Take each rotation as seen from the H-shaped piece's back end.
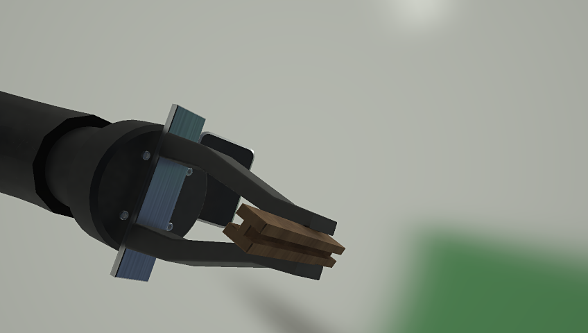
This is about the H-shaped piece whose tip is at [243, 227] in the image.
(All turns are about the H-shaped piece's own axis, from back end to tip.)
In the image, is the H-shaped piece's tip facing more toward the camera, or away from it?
toward

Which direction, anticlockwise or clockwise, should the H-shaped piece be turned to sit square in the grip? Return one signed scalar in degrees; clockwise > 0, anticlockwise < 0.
19

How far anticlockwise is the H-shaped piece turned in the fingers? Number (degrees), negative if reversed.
19
